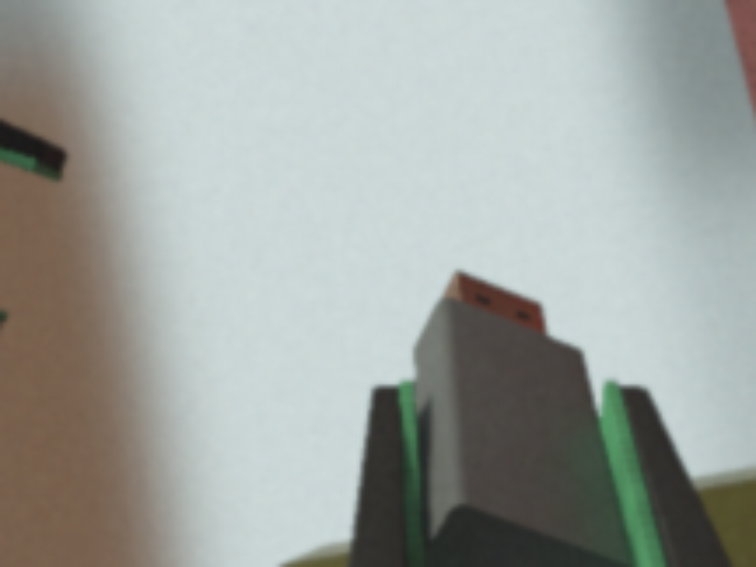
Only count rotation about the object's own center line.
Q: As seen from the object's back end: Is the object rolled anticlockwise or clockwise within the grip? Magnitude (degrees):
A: clockwise, 23°
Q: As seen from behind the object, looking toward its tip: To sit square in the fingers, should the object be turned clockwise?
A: no
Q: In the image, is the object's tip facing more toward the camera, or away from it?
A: away
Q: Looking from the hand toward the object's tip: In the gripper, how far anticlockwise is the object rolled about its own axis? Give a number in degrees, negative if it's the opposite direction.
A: -23
